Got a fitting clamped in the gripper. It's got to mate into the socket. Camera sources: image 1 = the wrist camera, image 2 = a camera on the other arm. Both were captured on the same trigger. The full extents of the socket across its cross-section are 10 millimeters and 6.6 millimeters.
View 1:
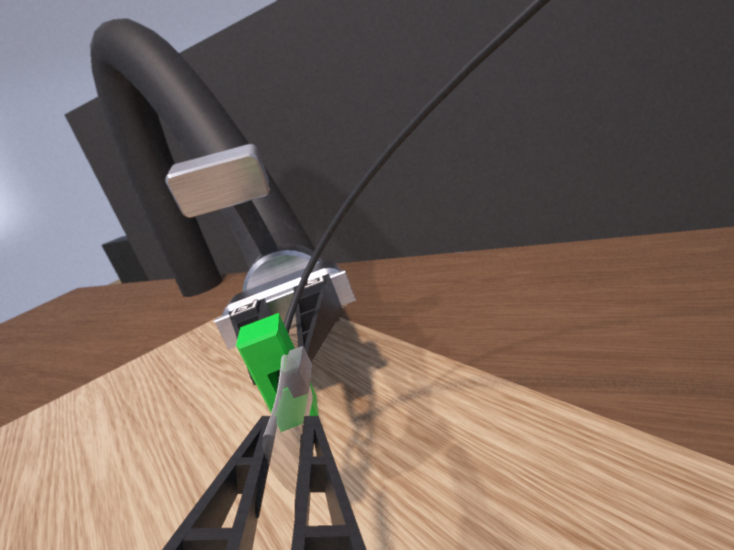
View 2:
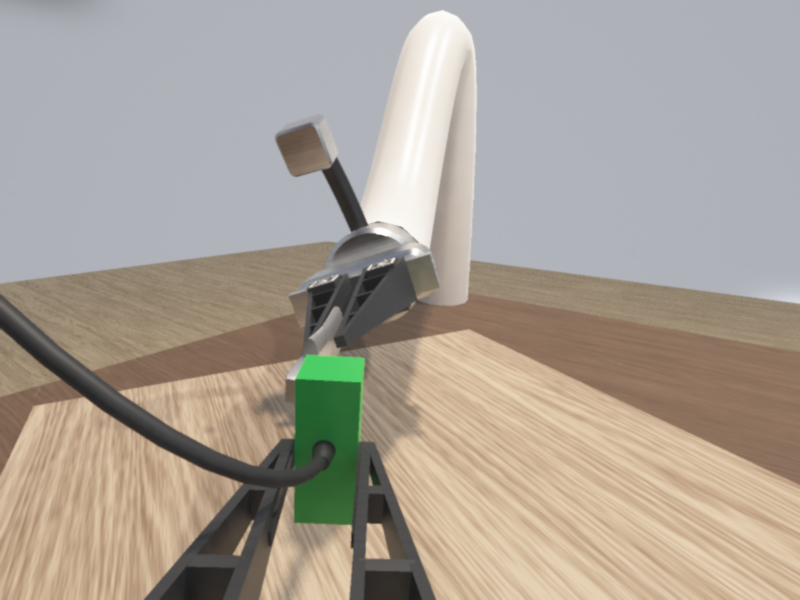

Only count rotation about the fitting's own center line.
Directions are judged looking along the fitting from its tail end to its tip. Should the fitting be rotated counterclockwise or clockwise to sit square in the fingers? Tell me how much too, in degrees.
23° clockwise

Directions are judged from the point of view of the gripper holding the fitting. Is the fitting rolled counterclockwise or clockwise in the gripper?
Counterclockwise
